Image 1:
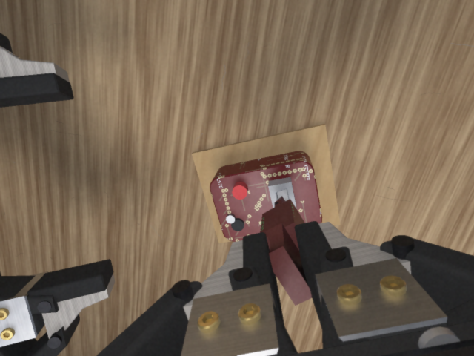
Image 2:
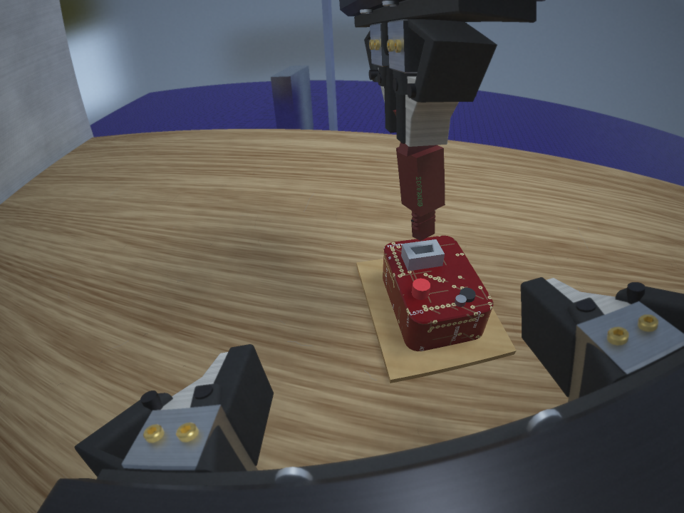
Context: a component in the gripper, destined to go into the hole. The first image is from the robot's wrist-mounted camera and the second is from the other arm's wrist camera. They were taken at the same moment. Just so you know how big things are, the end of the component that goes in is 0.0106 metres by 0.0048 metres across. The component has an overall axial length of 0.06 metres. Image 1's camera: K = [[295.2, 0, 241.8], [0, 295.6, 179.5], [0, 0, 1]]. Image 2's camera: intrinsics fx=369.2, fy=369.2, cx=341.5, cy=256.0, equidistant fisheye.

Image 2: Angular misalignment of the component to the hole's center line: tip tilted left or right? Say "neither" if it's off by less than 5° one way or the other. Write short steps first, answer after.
Tip at [424, 235]
30 mm back along its center line: [421, 177]
If it were straight, that would be at [430, 176]
The difference has a component of 9.2 px left
At about 2.42 px/mm, that's 9.2 / 2.42 = 3.8 mm
Its tail end leans asin(3.8 / 30) = 7° that way, so its tip points right
Final answer: right

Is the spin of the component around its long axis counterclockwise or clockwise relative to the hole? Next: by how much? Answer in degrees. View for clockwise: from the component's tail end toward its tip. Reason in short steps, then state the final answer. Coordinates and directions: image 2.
Across its tip, its midline runs from [416, 239] to [432, 230]
Matched to the hole, that would run from [414, 237] to [434, 232]
So it's rolled about 19° counterclockwise
Final answer: counterclockwise, 19°
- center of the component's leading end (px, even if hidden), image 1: [283, 207]
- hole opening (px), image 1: [283, 200]
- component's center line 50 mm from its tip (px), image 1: [287, 258]
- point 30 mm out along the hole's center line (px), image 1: [284, 231]
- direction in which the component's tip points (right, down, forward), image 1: [0.11, -0.23, 0.97]
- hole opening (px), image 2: [423, 248]
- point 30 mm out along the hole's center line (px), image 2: [429, 193]
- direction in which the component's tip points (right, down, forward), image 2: [0.17, 0.76, 0.63]
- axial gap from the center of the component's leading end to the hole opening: 8.1 mm
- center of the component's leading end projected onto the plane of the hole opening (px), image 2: [422, 248]
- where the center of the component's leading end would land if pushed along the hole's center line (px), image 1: [283, 200]

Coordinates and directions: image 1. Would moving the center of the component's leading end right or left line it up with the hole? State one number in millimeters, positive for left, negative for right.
0.0
